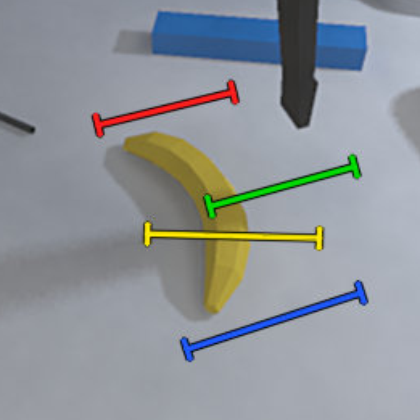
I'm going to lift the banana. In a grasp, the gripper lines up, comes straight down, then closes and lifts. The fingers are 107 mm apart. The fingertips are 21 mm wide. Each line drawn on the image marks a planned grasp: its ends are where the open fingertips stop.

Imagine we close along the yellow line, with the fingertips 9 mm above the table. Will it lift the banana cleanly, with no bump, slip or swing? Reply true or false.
true
